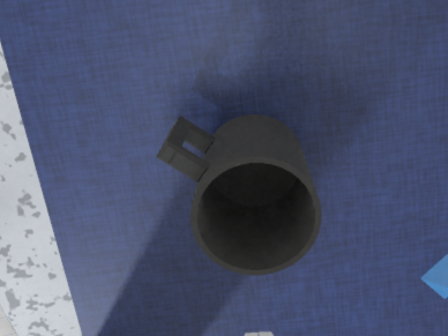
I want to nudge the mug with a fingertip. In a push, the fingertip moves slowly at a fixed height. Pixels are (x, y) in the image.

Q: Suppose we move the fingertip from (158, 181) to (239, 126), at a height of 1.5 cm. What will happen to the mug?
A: It slides, and turns clockwise by about 35° (seen from above).

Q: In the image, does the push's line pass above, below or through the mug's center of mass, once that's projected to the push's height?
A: Above it

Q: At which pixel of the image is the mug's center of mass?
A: (247, 178)

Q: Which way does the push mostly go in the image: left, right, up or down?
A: right
